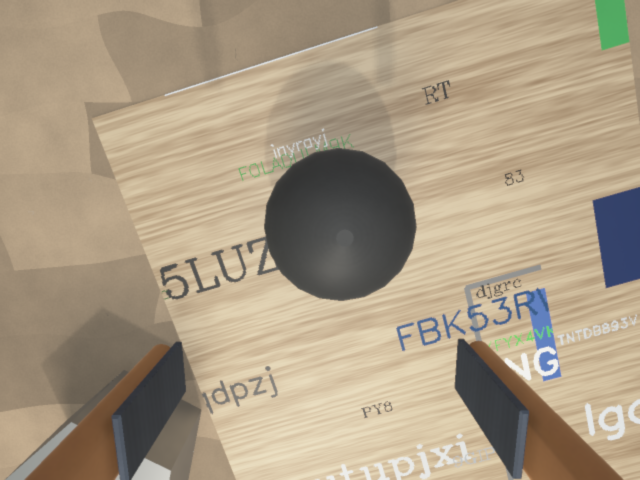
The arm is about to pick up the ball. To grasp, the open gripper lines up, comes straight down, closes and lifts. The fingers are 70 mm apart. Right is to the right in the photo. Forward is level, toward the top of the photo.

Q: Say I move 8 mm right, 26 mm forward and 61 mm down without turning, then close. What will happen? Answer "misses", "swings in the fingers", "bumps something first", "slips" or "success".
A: success

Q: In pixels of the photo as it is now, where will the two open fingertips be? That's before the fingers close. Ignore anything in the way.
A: (255, 230) and (422, 228)

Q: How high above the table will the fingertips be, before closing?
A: 40 mm
